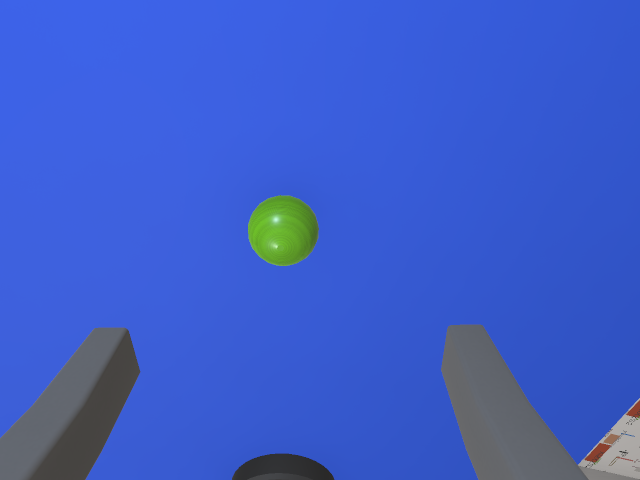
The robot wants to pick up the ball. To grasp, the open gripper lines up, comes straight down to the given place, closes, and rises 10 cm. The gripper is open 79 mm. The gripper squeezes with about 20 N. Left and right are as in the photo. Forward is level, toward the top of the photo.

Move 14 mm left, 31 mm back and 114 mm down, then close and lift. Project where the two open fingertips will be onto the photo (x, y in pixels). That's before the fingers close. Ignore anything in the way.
(201, 242) and (356, 240)

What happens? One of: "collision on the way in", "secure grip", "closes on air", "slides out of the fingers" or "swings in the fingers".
slides out of the fingers

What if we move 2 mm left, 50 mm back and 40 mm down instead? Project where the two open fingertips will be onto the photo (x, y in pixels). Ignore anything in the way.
(192, 377) and (396, 376)

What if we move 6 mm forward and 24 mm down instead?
(160, 281) and (427, 278)
